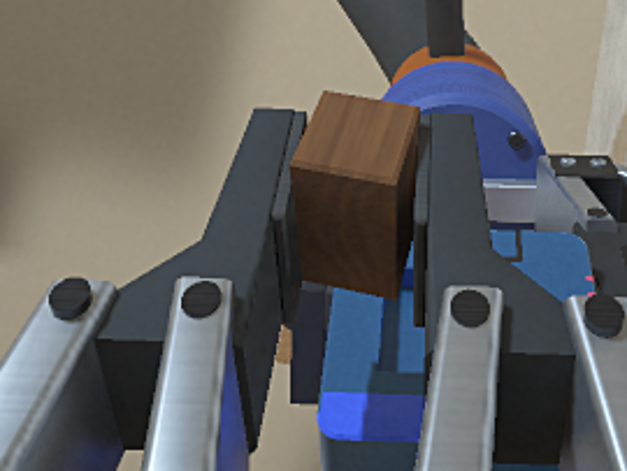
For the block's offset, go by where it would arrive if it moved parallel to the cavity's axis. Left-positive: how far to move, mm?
-12.8 mm

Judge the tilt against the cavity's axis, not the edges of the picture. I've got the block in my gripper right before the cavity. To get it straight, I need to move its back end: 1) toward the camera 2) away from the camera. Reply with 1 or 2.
2

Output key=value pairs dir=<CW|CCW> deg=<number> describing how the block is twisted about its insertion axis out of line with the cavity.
dir=CW deg=11

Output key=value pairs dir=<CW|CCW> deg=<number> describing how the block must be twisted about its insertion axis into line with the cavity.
dir=CCW deg=11

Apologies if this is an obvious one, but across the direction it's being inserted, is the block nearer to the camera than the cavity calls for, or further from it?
nearer

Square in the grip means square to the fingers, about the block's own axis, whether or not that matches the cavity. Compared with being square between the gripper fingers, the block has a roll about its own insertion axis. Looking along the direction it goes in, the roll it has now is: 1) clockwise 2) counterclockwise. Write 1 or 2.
1

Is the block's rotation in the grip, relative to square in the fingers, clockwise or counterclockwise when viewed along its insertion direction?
Clockwise
